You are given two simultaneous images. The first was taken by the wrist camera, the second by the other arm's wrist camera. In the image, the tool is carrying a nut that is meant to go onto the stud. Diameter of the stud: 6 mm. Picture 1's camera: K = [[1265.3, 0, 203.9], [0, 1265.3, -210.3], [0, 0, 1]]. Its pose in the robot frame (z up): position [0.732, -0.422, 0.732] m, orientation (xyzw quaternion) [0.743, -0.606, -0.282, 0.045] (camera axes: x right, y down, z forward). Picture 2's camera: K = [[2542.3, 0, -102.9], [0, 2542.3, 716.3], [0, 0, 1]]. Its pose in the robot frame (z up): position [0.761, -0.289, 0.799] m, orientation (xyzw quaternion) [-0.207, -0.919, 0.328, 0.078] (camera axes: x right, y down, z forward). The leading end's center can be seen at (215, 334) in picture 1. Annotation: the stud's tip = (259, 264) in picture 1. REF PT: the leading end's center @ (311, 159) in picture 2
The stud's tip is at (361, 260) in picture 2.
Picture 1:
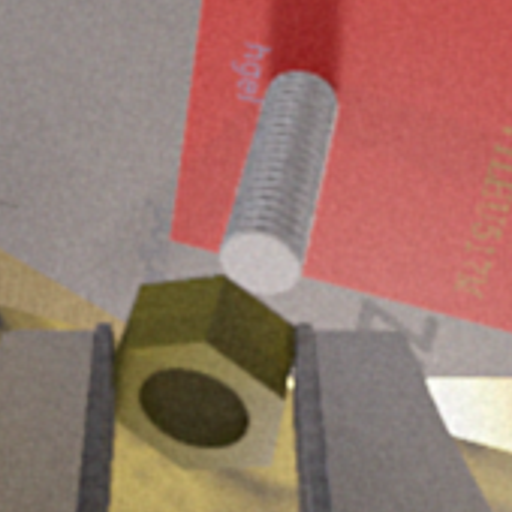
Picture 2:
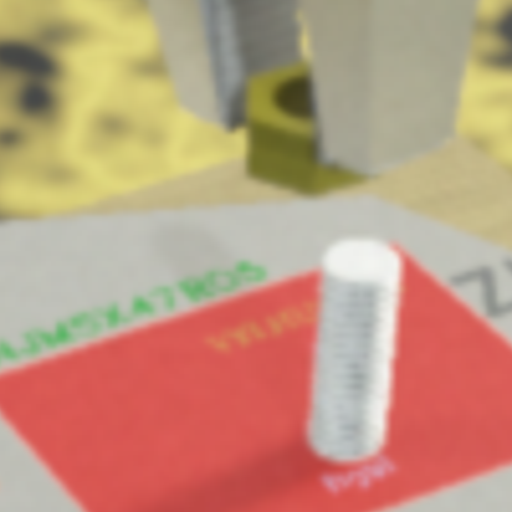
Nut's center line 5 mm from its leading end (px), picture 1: (194, 407)
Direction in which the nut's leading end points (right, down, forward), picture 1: [0.24, -0.44, 0.86]
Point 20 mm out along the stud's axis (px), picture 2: (381, 23)
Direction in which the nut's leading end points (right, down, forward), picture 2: [0.05, 0.72, 0.69]
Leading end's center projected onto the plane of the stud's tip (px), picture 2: (302, 289)
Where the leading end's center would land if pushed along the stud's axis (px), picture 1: (254, 196)
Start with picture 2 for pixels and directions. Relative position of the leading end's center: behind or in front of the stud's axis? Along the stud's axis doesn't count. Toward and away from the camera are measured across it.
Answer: In front
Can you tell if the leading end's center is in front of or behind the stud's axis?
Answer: In front
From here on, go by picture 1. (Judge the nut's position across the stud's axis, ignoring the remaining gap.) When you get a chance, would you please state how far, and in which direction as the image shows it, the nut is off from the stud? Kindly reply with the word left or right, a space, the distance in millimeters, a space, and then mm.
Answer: left 2 mm
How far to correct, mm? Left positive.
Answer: -2 mm
